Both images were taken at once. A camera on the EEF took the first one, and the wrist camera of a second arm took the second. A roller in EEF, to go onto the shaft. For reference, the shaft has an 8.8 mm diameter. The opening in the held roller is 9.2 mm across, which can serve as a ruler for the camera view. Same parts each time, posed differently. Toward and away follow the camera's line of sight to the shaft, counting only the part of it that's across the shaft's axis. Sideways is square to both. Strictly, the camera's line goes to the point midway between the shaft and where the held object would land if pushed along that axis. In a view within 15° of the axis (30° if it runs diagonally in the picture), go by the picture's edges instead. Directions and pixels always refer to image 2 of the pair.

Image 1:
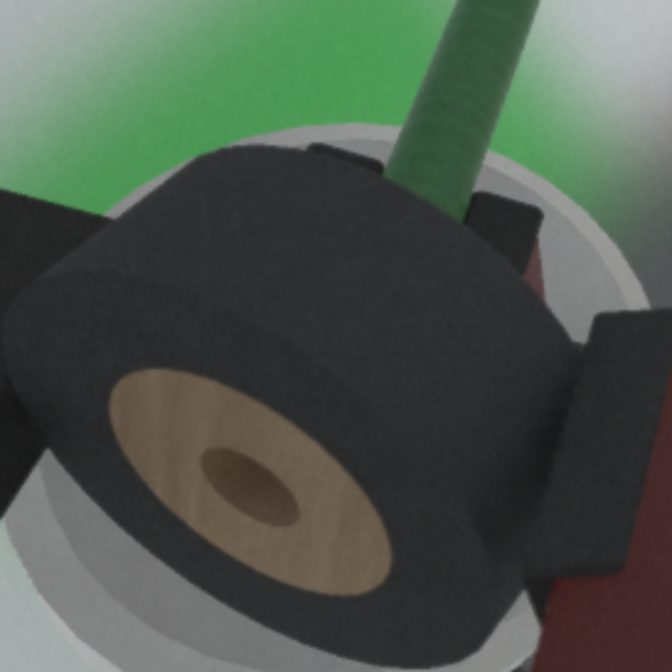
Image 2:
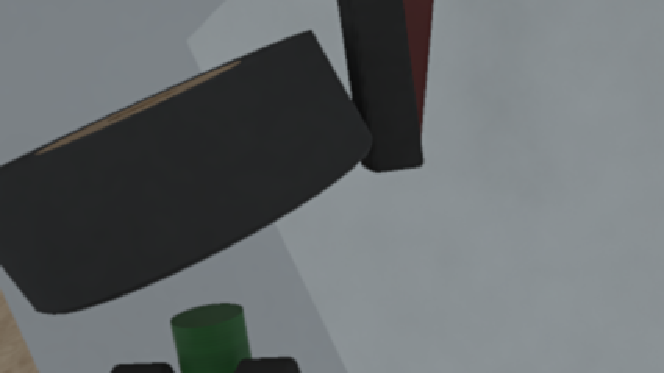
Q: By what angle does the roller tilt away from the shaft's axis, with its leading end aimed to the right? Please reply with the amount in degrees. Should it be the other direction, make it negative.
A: 21.1
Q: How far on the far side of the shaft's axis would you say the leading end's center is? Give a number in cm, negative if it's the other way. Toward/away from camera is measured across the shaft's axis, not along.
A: 0.23
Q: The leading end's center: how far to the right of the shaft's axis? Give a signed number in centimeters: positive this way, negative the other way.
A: 0.33
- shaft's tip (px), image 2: [207, 314]

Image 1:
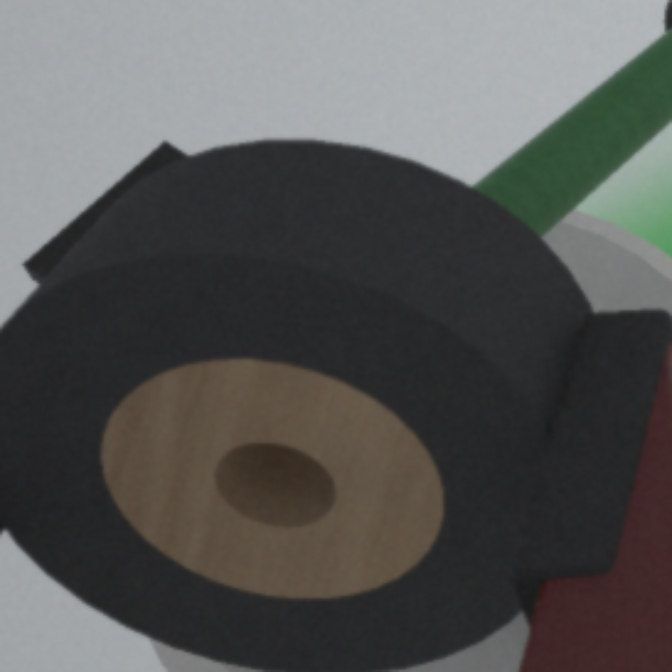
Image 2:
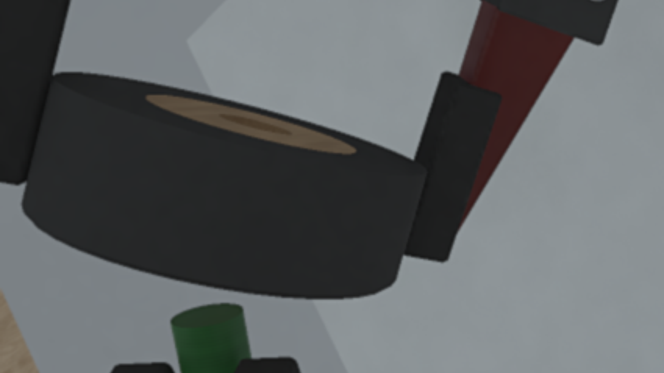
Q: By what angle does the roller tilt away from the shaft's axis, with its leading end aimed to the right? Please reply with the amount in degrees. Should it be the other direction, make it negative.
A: -21.7
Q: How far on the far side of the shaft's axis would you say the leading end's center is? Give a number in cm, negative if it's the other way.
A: 0.25
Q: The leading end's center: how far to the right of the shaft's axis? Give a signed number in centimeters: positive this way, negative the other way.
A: 0.35
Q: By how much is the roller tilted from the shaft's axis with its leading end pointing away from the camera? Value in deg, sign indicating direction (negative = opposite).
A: -0.1
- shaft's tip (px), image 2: [207, 314]

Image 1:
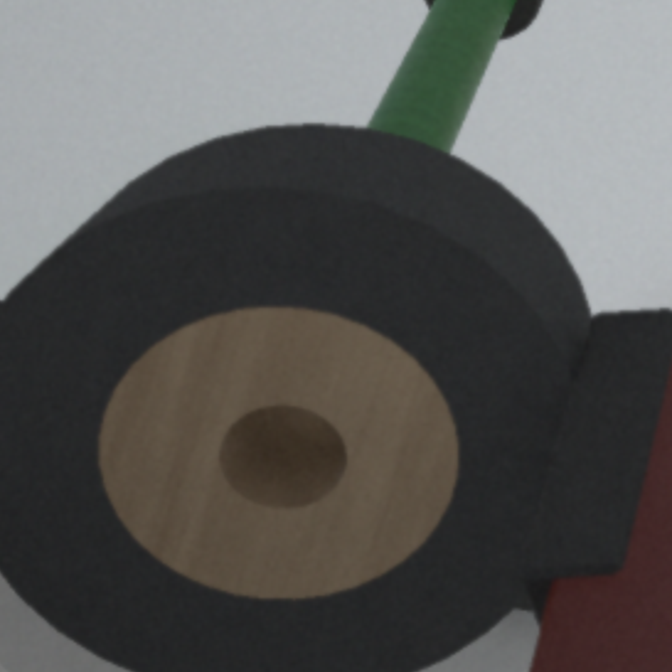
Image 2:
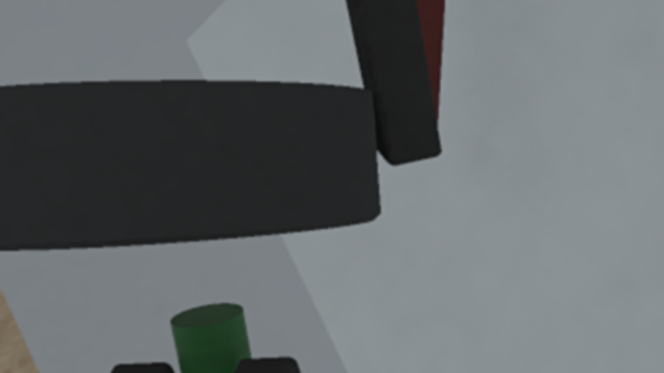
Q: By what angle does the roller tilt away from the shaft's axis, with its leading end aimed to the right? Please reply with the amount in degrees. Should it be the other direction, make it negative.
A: -4.9
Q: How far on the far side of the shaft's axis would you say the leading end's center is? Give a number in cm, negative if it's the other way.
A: -0.44
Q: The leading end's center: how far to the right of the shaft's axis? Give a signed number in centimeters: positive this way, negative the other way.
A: 0.00
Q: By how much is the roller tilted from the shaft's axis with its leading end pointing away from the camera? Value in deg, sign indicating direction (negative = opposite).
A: -11.0
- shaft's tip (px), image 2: [207, 314]

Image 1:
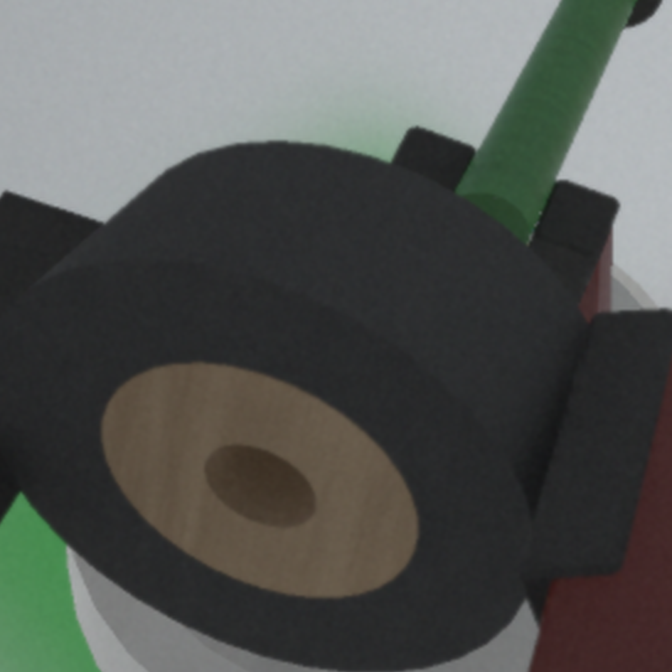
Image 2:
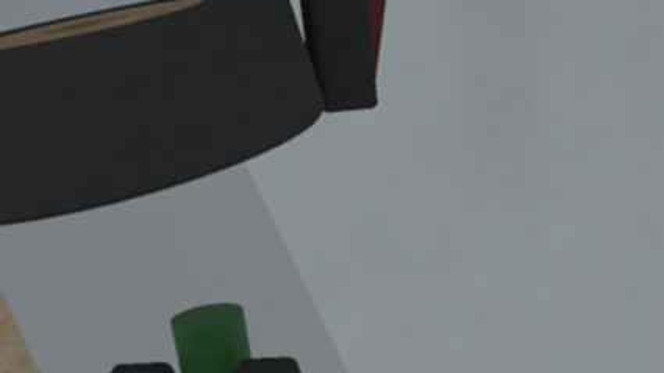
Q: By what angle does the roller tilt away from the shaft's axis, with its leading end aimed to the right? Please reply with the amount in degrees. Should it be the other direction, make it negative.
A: 10.1
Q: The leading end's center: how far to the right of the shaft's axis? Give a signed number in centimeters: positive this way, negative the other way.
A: -0.38
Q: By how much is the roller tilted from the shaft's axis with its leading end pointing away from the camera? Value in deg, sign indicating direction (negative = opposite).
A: 1.3
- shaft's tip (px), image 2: [207, 314]

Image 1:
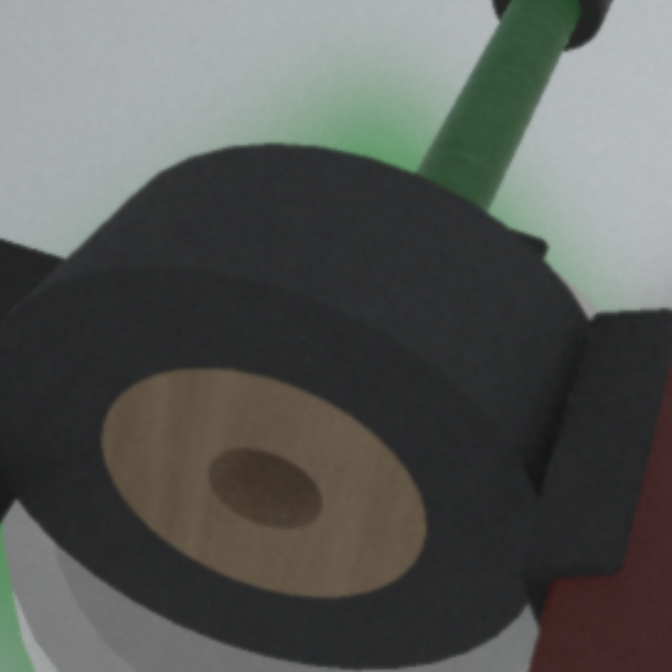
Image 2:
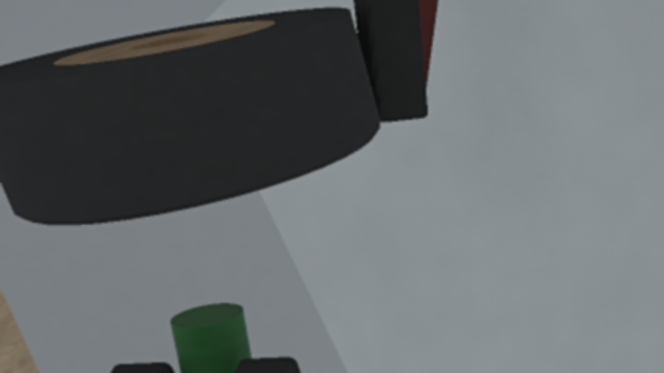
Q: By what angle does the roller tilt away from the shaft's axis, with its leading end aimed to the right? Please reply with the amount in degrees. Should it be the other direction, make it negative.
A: 7.8
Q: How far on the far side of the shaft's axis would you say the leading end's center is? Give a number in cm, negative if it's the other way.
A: 0.68
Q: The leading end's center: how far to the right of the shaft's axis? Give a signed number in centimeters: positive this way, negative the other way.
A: 0.37
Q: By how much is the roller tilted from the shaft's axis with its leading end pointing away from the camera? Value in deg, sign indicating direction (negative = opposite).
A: 0.7
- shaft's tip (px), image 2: [207, 314]

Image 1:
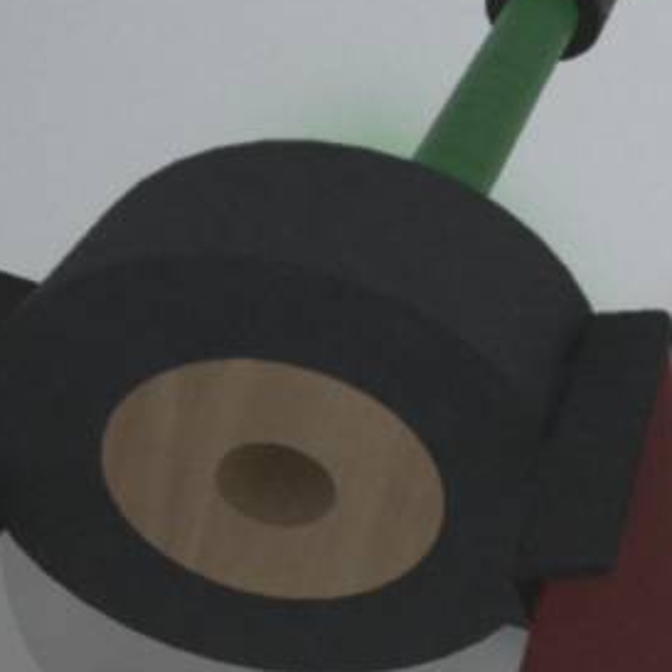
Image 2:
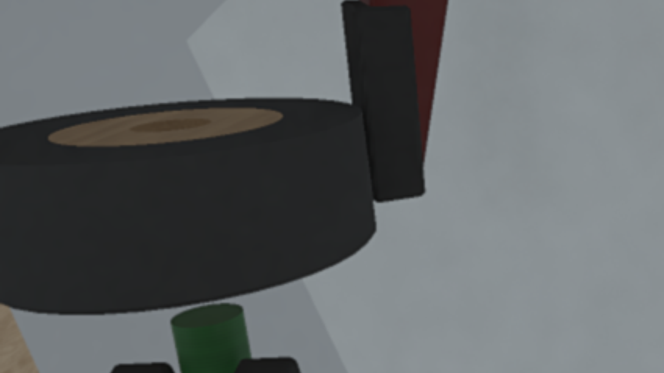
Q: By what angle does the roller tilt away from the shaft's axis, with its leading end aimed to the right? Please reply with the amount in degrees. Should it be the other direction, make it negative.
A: 0.0
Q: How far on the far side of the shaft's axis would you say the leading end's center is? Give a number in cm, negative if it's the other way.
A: 0.00
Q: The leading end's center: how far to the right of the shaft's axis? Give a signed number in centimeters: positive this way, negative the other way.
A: 0.00
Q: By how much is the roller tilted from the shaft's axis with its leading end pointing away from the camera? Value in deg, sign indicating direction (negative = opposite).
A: 0.0
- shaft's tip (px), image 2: [207, 314]
